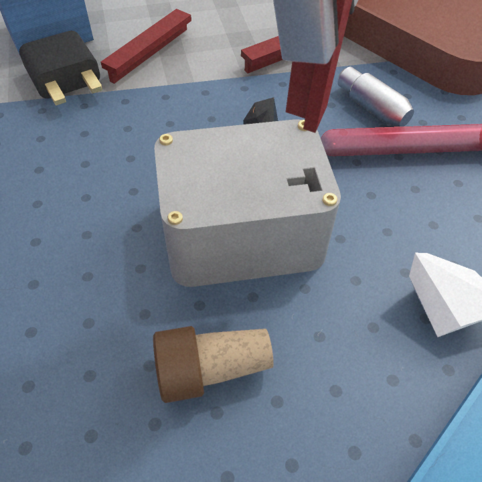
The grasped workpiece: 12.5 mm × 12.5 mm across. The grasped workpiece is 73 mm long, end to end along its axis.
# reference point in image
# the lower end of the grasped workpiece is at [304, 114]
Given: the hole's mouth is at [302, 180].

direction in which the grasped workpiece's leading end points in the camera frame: [-0.01, 0.44, 0.90]
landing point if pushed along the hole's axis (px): [292, 193]
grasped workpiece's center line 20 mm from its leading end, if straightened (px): [311, 64]
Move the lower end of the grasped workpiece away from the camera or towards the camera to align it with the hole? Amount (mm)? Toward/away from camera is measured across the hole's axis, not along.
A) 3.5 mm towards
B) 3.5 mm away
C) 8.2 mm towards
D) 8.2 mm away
D
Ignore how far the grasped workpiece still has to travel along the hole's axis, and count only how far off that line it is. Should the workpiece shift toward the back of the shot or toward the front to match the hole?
Toward the back
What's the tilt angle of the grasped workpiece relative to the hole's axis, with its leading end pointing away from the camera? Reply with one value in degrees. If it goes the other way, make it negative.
10
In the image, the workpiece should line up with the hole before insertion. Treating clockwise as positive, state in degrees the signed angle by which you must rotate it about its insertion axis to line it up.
-32°
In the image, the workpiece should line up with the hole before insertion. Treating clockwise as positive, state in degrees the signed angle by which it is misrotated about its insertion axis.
+32°
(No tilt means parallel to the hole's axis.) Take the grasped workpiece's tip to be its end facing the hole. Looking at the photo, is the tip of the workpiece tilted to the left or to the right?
To the left.
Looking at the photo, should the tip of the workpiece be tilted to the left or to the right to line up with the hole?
To the right.
